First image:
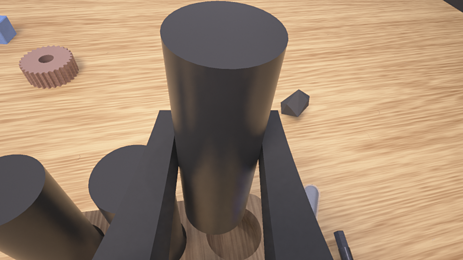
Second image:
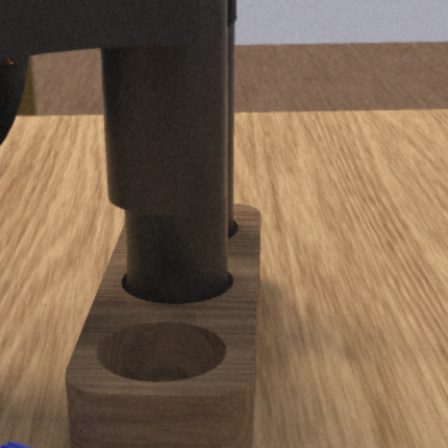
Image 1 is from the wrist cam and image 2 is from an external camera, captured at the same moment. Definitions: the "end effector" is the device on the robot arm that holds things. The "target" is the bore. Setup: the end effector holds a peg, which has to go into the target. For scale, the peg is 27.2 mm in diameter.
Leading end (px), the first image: (215, 204)
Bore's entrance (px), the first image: (233, 231)
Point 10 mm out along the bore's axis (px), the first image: (235, 224)
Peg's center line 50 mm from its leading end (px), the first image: (219, 133)
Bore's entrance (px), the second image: (161, 350)
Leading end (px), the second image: (167, 194)
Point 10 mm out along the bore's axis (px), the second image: (160, 311)
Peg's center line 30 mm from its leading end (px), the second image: (163, 62)
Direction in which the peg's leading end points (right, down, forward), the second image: [0.01, 0.90, 0.43]
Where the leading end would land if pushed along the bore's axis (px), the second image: (170, 329)
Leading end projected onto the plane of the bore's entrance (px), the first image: (213, 232)
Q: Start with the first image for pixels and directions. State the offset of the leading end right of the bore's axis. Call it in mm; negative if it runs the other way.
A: -10.9
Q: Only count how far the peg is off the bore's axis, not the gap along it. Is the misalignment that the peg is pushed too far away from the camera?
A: No
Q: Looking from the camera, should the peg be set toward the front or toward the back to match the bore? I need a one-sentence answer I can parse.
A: It should be set toward the back.
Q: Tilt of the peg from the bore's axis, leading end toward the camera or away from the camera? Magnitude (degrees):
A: 0 degrees
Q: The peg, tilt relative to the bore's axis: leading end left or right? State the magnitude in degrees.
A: 0 degrees
